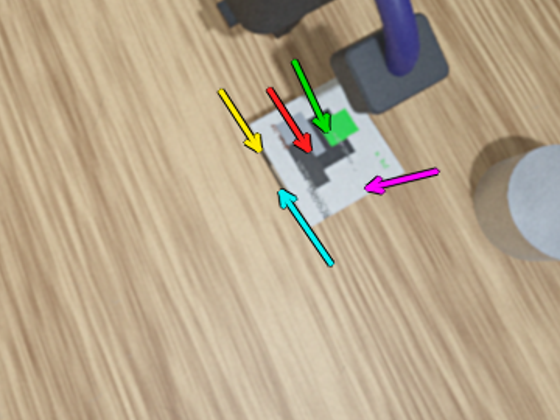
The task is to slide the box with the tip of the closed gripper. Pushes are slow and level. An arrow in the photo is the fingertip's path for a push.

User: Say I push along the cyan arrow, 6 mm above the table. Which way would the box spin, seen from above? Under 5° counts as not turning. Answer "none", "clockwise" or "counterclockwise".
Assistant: clockwise
